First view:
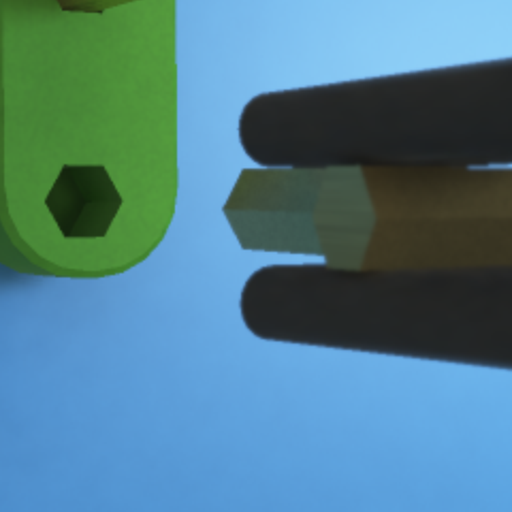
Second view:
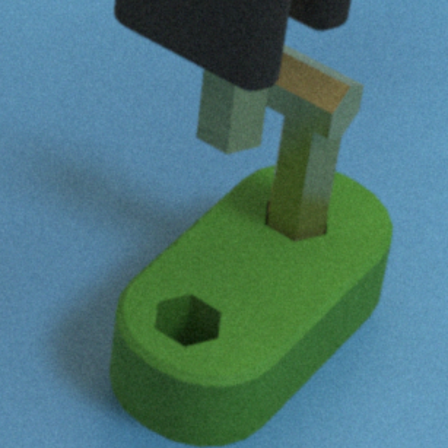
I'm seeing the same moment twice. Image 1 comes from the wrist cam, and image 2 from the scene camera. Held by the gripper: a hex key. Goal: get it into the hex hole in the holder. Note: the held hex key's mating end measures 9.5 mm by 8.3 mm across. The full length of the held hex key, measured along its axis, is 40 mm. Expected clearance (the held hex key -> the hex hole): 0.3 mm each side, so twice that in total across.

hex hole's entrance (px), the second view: (187, 320)
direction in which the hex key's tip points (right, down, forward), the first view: [-0.57, -0.02, 0.82]
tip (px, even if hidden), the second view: (229, 132)
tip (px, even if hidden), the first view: (260, 208)
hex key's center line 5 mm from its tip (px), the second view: (232, 104)
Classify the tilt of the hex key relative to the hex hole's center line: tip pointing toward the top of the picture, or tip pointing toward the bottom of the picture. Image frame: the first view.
up
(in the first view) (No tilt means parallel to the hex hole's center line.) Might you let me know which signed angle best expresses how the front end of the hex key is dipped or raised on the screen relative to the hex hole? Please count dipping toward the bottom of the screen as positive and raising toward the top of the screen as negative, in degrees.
-2°
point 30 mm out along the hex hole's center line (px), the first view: (196, 197)
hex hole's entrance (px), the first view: (84, 201)
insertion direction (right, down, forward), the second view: [0.01, 0.81, 0.59]
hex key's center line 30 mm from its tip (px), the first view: (429, 214)
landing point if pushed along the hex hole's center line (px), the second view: (200, 336)
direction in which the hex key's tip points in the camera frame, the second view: [0.02, 0.79, 0.61]
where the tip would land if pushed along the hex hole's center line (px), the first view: (107, 211)
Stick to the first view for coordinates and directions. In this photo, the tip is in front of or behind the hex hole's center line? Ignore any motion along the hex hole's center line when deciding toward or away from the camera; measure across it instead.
behind
